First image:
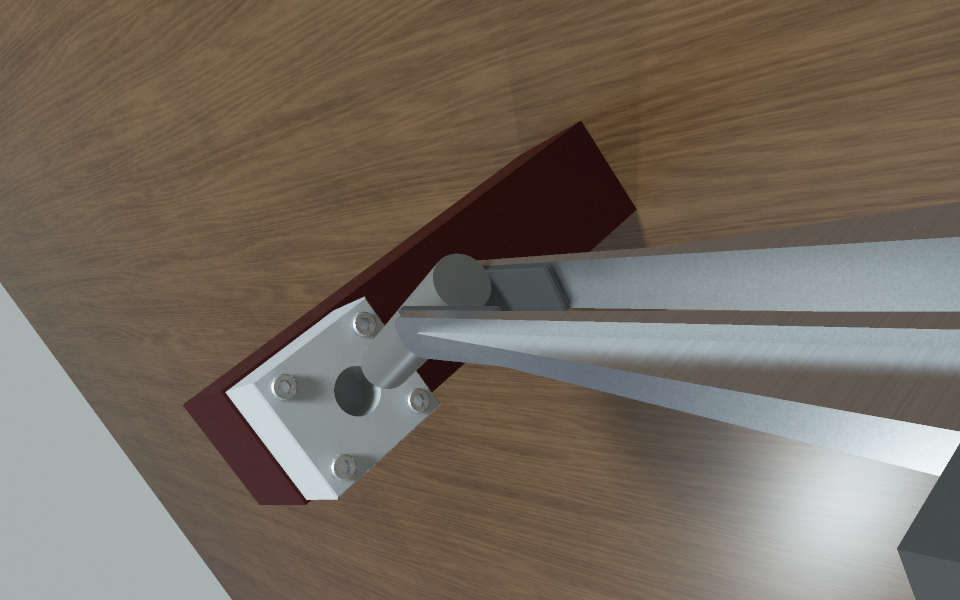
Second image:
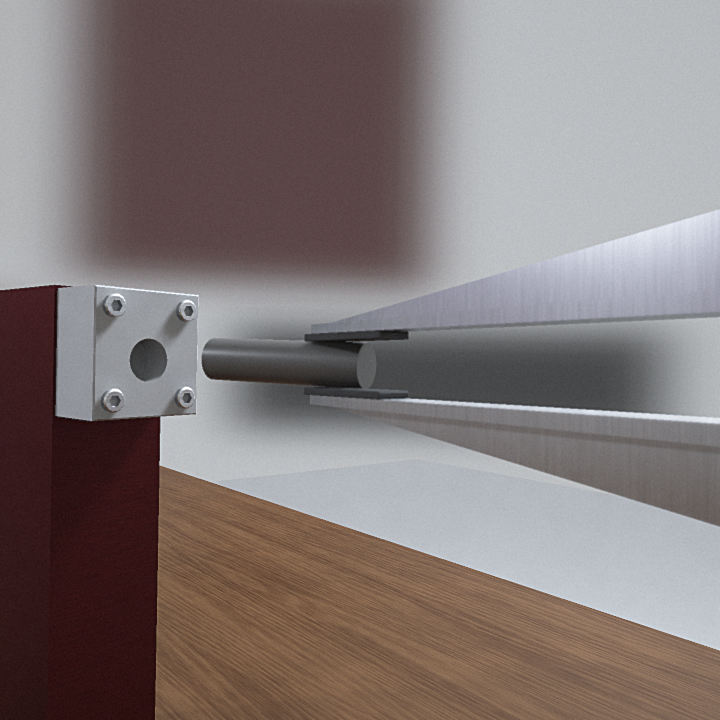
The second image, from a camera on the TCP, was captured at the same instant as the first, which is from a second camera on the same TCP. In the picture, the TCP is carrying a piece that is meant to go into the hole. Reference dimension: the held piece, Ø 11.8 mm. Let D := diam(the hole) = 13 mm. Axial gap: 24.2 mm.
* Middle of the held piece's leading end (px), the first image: (385, 364)
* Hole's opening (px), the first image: (357, 390)
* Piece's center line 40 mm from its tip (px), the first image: (448, 297)
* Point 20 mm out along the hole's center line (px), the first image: (392, 382)
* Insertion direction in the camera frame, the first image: [-0.53, 0.18, 0.82]
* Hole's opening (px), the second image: (148, 360)
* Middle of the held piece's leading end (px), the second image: (214, 358)
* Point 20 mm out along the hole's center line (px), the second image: (190, 361)
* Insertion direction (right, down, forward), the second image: [-0.78, -0.02, 0.63]
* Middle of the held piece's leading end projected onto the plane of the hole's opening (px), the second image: (163, 357)
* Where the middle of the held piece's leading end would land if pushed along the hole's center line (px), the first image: (343, 376)
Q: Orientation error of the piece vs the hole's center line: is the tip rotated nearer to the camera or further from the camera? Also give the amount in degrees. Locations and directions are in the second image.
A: Nearer, 13.9°
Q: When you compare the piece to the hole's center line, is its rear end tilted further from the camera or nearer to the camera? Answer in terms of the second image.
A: Further
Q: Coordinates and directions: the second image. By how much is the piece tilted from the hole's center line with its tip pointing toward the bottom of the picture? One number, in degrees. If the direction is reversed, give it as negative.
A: -0.9
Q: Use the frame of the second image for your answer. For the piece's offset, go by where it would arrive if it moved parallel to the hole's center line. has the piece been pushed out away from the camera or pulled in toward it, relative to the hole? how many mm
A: pushed out away from the camera, 5 mm
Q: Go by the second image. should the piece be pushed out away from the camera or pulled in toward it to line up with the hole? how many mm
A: pulled in toward the camera, 5 mm
